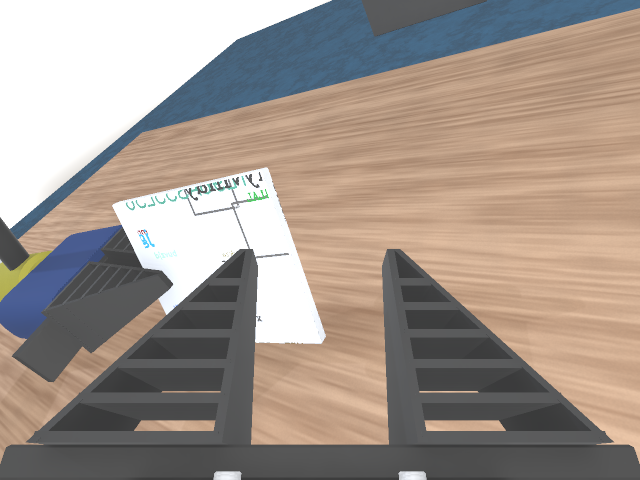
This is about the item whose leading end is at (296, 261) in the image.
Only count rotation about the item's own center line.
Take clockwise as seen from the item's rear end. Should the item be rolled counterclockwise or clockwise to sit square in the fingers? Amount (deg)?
Clockwise, 17°
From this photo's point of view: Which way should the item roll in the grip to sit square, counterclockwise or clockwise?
Counterclockwise
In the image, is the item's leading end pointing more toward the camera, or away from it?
Toward
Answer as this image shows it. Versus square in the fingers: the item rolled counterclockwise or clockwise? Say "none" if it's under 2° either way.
Clockwise
